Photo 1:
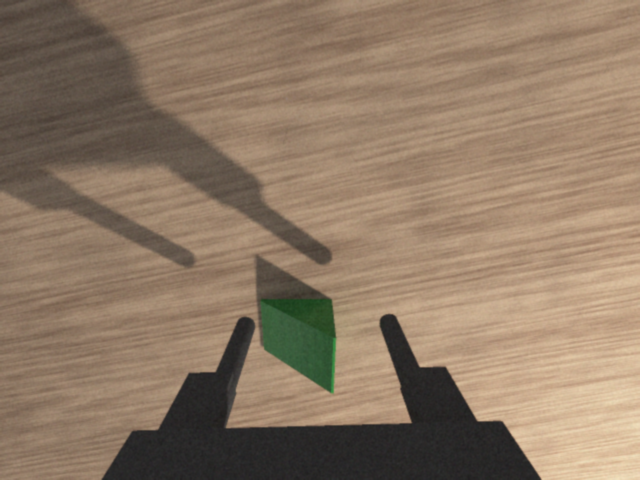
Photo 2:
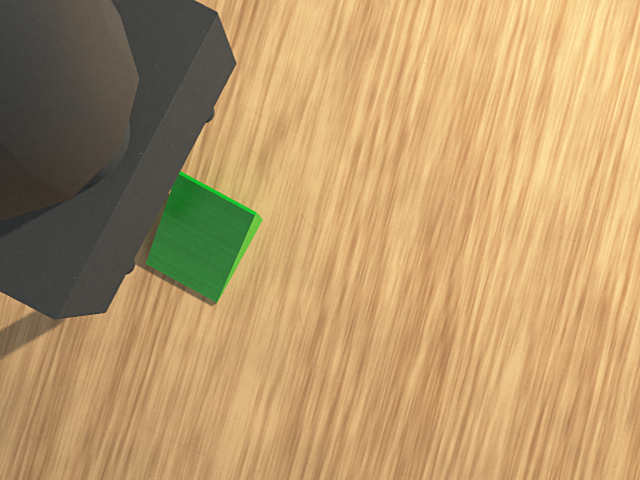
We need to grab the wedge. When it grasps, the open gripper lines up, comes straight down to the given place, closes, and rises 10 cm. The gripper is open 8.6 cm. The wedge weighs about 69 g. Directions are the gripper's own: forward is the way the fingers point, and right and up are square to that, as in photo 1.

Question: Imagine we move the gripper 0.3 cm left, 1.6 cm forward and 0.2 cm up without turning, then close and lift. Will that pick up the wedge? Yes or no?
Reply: No
